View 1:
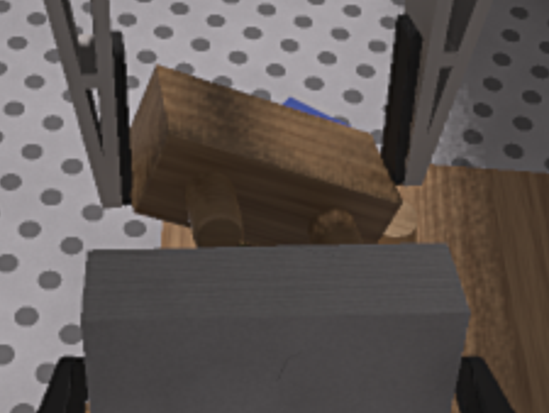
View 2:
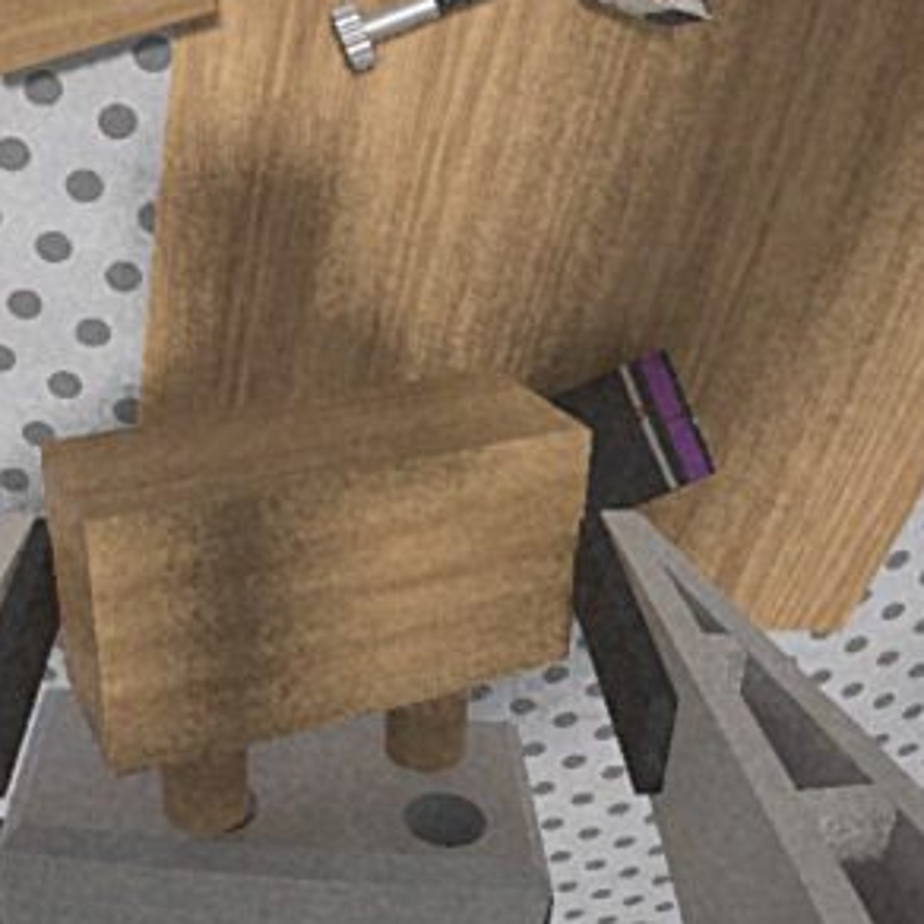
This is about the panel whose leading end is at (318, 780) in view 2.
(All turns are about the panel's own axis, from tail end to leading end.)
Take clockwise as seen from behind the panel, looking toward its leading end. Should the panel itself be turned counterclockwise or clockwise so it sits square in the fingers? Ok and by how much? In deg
Clockwise, 23°
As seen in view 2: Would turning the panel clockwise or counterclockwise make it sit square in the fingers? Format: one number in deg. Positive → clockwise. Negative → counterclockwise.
23
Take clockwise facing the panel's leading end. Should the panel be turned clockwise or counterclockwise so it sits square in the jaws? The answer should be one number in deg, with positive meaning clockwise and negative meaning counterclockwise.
-23
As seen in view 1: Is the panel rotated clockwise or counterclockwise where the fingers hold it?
Clockwise
